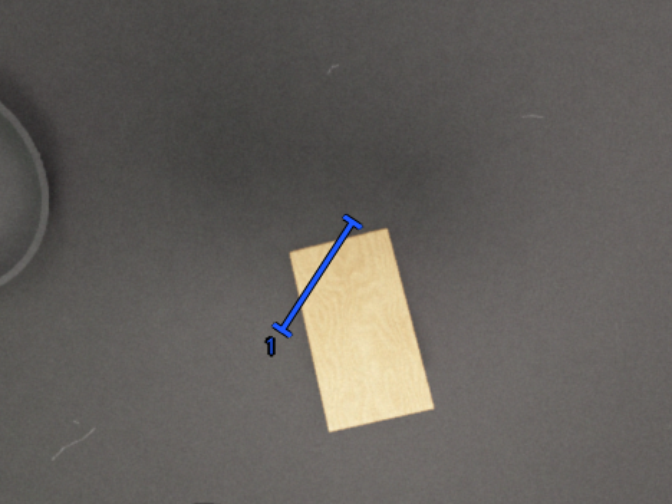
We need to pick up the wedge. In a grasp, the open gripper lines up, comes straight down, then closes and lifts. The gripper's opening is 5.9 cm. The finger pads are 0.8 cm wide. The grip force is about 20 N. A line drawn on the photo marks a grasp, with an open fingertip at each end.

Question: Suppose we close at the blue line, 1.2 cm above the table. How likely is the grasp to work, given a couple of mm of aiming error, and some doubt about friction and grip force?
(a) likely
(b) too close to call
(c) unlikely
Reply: c
